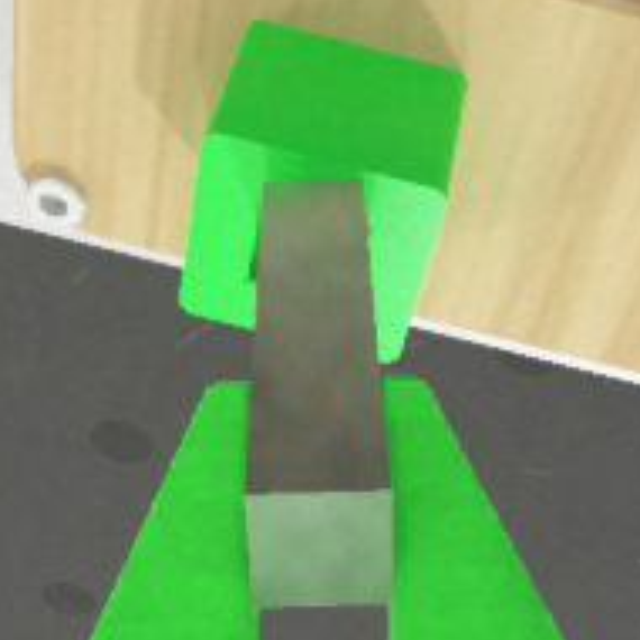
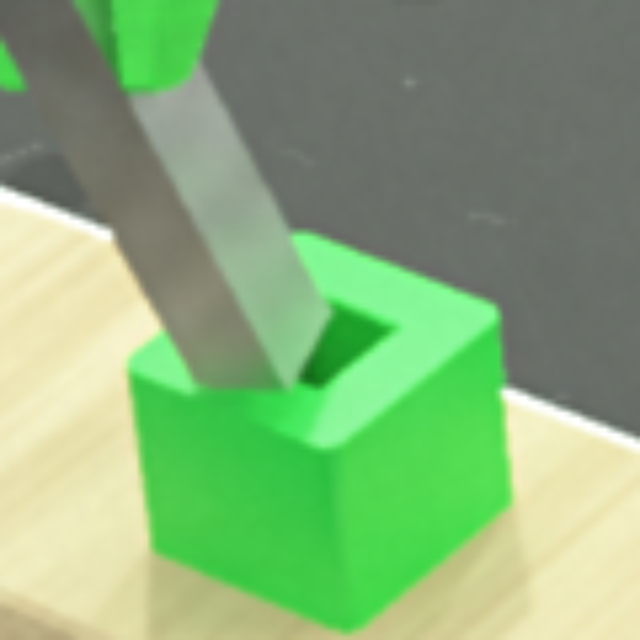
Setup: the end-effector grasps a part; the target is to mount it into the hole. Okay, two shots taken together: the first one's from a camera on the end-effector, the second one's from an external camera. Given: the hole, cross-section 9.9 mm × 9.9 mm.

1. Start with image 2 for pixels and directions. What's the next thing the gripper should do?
Swing the part's back end 16.6 deg to the right and 6.5 deg away from the viewer, pivoting on its tip. Twist it 13.0 deg clockwise, as seen from its back end. Shift the part 3.8 mm to the right and 3.6 mm away from the viewer. Then guide it straight in.

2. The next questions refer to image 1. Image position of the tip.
[314, 226]

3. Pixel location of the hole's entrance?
[305, 255]

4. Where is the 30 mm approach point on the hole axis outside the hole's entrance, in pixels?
[236, 504]

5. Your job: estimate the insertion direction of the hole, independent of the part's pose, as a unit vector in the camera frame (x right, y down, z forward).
[0.16, -0.73, 0.66]

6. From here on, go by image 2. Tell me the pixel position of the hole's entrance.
[311, 337]

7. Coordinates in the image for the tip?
[263, 349]

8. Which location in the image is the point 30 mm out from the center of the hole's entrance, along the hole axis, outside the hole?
[274, 17]

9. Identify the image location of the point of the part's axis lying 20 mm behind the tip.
[165, 170]

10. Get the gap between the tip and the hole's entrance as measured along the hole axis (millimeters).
2.0 mm

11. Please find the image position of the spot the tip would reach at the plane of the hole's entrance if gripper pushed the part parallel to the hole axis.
[266, 369]

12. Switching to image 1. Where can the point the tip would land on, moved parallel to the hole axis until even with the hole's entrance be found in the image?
[318, 212]
